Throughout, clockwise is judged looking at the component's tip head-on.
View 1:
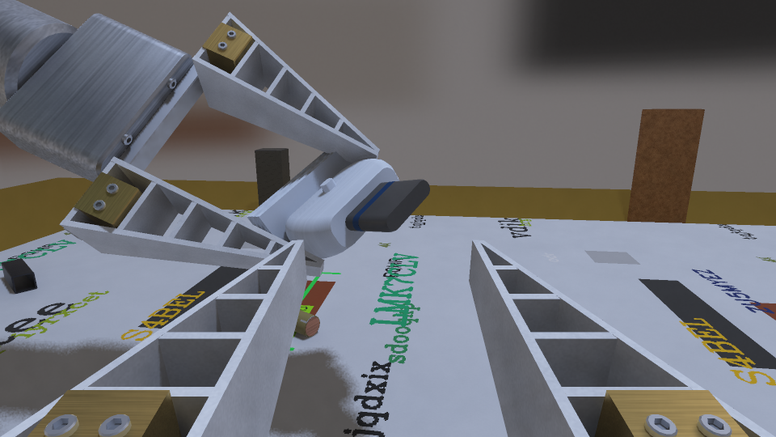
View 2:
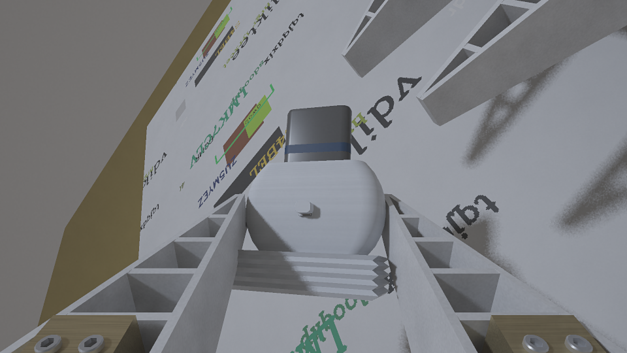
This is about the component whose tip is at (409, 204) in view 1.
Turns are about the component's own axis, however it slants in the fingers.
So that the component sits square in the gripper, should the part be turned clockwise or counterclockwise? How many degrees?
counterclockwise, 17.7 degrees

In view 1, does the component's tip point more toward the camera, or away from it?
toward

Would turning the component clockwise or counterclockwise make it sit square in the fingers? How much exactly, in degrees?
counterclockwise, 17.7 degrees
